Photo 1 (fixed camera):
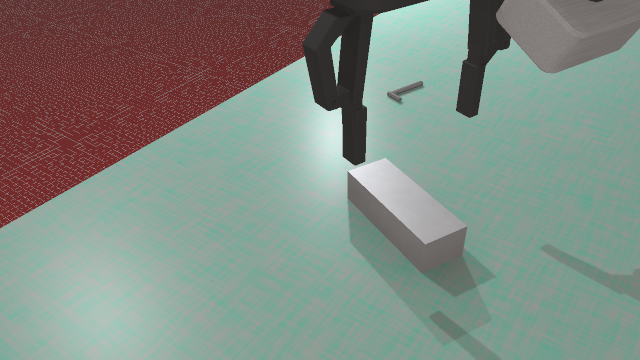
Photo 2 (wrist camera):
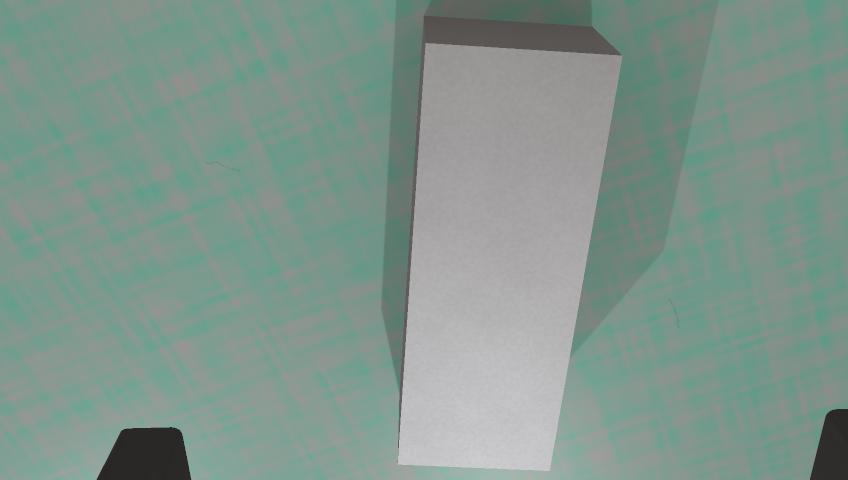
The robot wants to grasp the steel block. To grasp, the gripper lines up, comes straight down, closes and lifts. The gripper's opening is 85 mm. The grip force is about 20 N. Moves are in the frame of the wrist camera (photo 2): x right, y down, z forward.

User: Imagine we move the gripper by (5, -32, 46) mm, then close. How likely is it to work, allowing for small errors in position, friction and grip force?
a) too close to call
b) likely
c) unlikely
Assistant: b

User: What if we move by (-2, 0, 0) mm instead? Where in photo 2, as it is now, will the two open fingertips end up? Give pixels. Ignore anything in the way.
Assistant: (177, 462) and (804, 445)

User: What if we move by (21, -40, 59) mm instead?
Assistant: (374, 191) and (778, 180)

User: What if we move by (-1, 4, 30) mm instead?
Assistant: (236, 439) and (726, 425)
